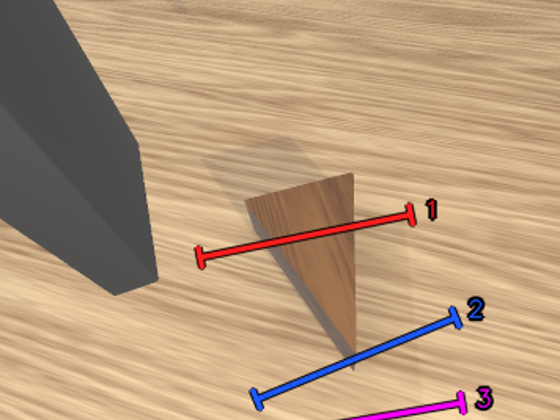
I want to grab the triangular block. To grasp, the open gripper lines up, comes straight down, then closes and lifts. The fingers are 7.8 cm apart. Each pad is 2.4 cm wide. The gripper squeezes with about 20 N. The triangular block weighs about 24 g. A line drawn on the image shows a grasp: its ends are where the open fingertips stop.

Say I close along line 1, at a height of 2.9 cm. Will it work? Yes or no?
No
